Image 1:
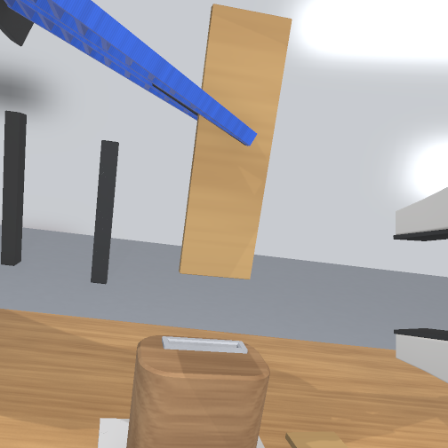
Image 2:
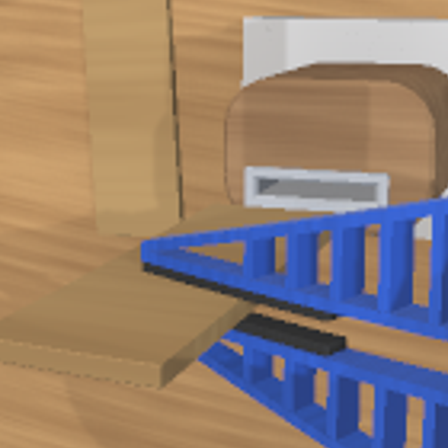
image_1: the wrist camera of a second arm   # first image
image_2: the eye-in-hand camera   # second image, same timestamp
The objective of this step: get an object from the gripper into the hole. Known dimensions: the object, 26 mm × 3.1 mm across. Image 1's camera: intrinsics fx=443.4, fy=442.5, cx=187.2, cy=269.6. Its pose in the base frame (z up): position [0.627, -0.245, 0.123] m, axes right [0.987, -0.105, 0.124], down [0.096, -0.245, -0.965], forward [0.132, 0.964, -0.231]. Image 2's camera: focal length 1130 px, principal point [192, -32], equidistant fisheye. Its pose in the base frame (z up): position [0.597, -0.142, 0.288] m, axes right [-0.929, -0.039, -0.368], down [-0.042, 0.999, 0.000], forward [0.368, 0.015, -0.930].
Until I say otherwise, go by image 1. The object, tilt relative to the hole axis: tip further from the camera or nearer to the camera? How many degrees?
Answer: Nearer, 0.3 degrees
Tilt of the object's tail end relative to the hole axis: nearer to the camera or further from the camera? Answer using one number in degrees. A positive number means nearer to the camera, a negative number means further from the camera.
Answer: -0.3
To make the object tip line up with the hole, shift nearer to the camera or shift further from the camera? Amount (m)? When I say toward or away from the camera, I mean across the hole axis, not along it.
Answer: Further, 0.0002 m
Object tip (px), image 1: [214, 275]
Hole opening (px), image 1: [204, 343]
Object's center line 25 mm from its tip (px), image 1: [224, 207]
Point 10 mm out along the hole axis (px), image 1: [208, 318]
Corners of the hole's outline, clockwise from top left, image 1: [169, 339], [237, 343], [239, 347], [170, 343]
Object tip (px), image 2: [278, 215]
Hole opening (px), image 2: [314, 191]
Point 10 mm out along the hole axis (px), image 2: [301, 200]
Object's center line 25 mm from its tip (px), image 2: [234, 246]
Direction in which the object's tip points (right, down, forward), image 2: [0.37, -0.01, 0.93]
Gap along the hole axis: 0.0266 m
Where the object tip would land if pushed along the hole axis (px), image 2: [315, 190]
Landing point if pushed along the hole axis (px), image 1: [204, 343]
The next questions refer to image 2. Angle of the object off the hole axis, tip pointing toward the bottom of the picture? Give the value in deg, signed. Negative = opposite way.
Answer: -0.3
